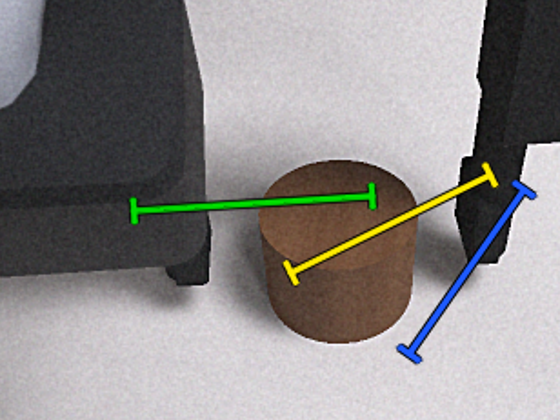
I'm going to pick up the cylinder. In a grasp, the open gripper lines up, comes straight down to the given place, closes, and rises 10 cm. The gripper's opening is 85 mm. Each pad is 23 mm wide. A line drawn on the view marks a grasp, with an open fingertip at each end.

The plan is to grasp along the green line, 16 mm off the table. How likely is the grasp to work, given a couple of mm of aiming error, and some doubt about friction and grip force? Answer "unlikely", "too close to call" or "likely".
unlikely
